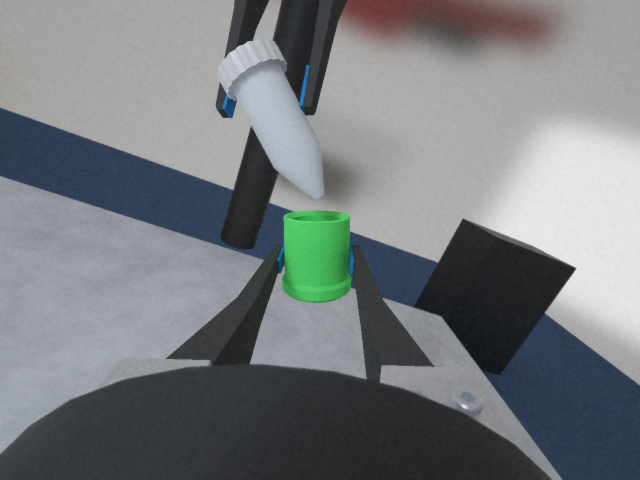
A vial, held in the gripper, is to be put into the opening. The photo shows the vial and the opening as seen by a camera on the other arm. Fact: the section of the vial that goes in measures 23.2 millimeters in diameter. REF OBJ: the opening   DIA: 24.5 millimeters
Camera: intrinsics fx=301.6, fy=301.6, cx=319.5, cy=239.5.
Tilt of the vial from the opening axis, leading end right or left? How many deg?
28° right
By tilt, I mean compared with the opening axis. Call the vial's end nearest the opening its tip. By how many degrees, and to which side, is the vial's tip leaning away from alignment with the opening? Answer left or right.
28 degrees, right
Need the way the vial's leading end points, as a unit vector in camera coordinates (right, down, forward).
[0.47, 0.88, 0.11]
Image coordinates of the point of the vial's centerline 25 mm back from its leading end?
[292, 147]
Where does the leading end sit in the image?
[319, 197]
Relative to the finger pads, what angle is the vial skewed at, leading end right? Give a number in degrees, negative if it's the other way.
29
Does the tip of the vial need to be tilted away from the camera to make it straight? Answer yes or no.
yes
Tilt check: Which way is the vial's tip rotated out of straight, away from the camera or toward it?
The tip is rotated 8° toward the camera.
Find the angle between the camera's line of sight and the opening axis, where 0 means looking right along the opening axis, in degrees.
80
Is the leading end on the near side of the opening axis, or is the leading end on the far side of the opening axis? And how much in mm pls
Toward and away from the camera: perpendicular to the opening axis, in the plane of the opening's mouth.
Unclear from this view: somewhere between 14.0 mm to the near side and 3.0 mm to the near side. A closer look or another angle would help.
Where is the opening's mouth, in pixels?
[317, 215]
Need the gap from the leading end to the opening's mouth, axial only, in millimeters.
9.1
